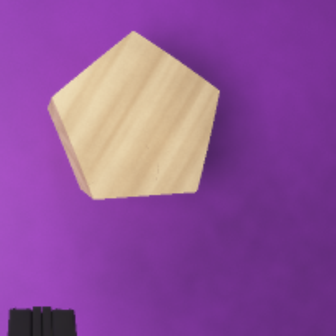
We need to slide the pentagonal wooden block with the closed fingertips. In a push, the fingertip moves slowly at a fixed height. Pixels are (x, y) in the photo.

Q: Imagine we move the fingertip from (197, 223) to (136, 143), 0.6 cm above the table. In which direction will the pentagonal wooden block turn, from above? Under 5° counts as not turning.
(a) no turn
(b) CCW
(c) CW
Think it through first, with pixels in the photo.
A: In the photo, it goes mostly up.
The center of mass is at (129, 124). Projected to the push's height, it's at (121, 126).
The push's line passes through the center of mass.
Pushing up, through the center of mass, slides it with almost no turn.
Answer: a
